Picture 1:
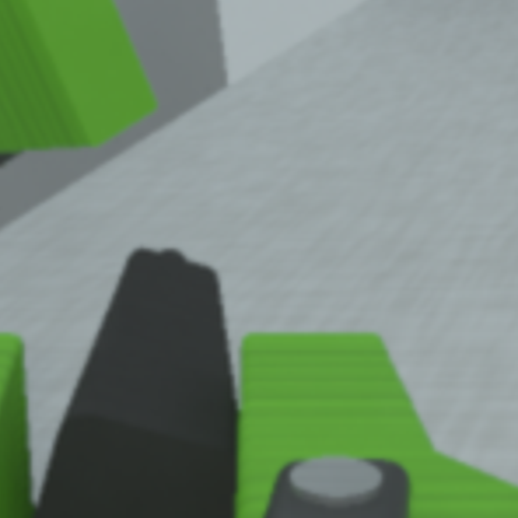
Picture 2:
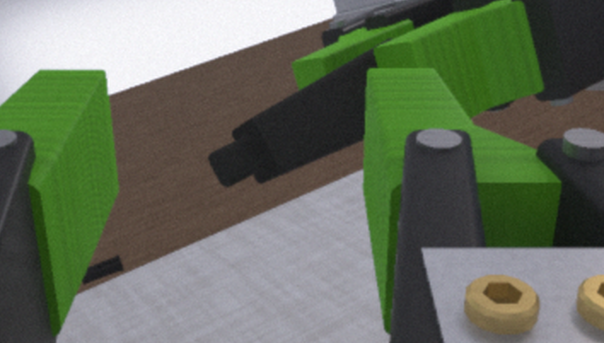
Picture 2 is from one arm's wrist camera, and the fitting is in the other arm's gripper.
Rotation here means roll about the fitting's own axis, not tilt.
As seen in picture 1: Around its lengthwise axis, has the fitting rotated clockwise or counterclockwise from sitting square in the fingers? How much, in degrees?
Clockwise, 17 deg
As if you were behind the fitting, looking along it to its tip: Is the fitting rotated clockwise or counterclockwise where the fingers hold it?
Clockwise
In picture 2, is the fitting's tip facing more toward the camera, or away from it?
Toward
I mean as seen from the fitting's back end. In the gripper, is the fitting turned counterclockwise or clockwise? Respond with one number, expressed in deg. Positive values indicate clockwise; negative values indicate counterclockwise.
17
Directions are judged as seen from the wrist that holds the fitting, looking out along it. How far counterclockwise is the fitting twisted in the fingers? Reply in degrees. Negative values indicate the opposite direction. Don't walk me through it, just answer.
-17
